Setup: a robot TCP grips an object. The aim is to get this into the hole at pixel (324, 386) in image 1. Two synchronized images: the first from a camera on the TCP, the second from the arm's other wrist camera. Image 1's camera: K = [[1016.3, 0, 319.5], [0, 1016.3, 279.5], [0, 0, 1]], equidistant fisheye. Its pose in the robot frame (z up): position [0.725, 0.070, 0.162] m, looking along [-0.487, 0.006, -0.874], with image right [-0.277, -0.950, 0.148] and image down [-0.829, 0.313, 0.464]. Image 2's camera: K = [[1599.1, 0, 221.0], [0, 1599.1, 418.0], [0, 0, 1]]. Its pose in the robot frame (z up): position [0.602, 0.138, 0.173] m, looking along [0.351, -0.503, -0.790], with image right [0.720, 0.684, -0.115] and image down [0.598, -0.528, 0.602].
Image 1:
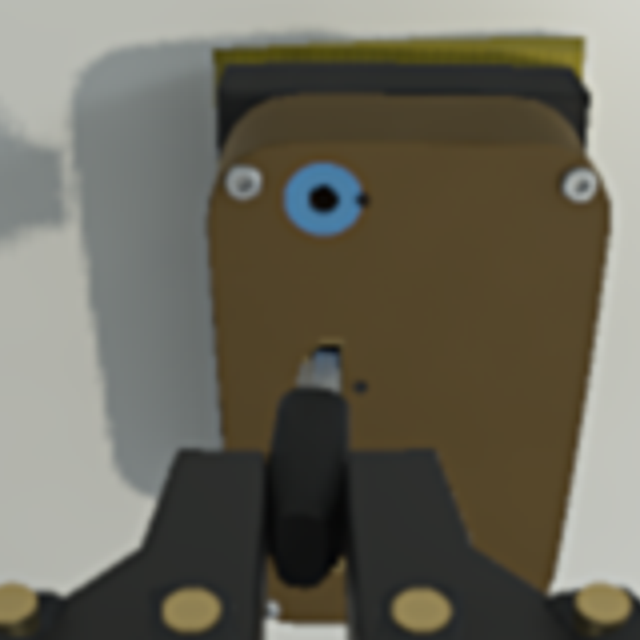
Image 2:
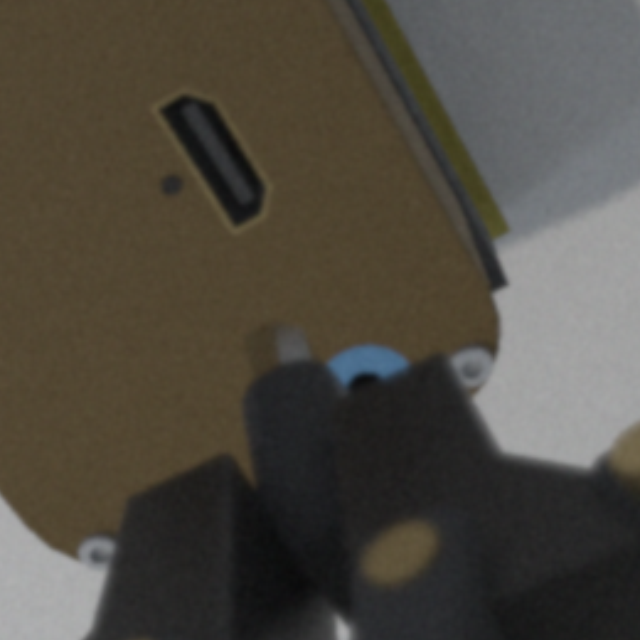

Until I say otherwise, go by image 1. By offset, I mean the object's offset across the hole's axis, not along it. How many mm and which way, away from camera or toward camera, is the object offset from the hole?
13.0 mm toward the camera.
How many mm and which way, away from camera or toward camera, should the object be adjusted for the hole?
13.0 mm away from the camera.
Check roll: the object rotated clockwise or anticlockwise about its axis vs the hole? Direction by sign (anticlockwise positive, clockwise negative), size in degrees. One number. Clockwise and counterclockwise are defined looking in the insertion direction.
-1
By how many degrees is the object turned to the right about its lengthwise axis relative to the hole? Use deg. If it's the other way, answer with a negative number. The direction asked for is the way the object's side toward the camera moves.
1
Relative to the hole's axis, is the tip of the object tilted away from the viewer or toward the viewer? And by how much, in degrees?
away, 1 degree
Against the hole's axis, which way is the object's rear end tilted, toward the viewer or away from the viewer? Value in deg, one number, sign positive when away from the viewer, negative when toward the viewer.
-1
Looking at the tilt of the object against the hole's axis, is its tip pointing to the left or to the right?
right
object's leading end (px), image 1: (319, 401)
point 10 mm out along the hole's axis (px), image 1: (323, 426)
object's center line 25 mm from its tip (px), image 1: (302, 536)
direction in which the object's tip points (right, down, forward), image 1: [0.07, -0.45, 0.89]
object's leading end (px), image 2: (305, 382)
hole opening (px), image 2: (218, 157)
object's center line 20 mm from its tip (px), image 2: (339, 518)
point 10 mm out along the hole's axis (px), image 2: (222, 202)
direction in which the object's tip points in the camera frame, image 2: [-0.08, -0.53, 0.84]
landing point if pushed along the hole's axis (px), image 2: (288, 263)
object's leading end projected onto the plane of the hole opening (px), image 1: (323, 309)
